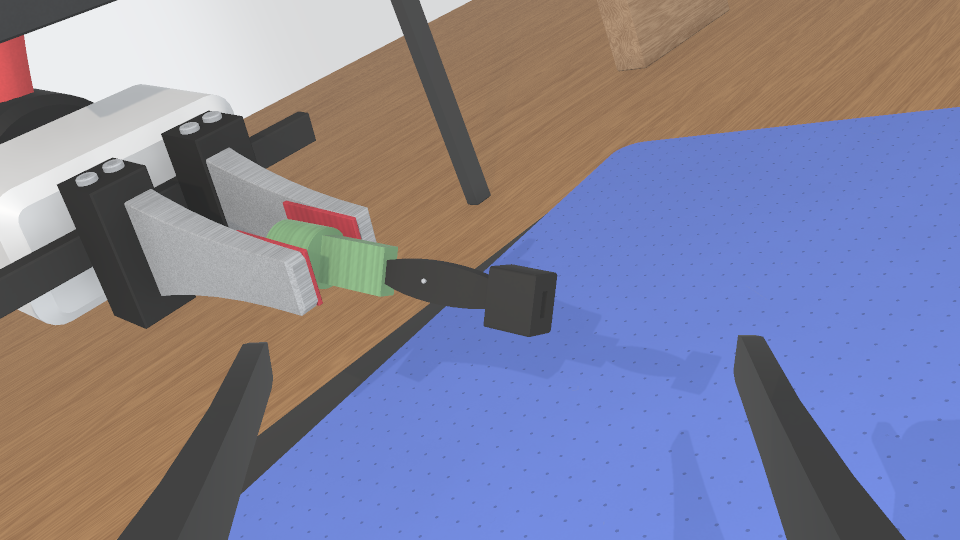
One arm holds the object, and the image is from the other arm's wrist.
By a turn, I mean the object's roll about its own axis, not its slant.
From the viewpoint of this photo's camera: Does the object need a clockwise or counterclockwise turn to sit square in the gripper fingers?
counterclockwise
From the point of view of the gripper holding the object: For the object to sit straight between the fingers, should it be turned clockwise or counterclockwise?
clockwise
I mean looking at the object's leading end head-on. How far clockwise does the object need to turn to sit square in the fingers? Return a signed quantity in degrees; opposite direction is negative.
-28
